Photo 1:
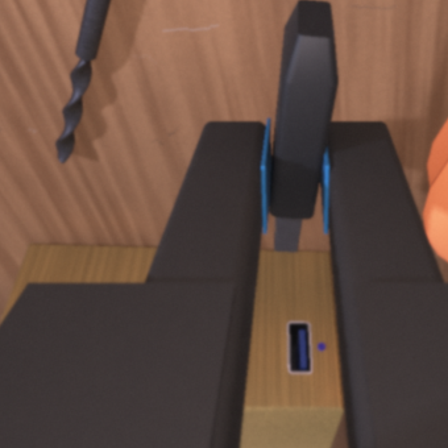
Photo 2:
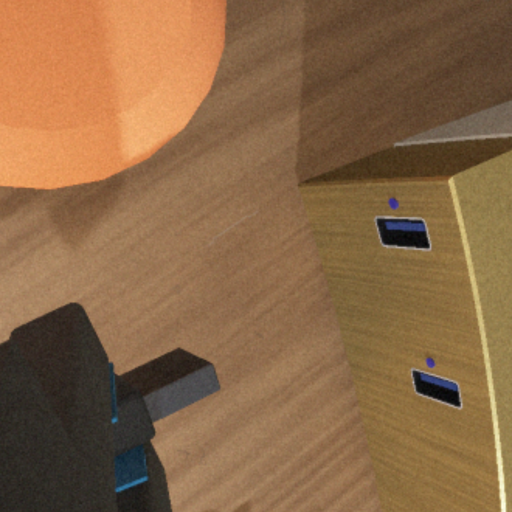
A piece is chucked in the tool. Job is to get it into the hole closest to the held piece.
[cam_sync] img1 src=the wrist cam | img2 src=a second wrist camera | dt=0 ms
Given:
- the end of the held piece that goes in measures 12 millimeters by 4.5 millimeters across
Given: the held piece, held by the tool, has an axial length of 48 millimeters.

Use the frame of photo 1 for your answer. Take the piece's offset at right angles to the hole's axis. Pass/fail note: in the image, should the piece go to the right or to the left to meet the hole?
To the right

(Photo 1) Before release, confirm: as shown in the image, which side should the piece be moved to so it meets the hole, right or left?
Right

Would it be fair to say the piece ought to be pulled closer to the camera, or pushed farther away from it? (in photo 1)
pulled

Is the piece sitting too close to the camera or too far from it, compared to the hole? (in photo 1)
Too far

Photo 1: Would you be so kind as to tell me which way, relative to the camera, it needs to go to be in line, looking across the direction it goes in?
Toward the camera
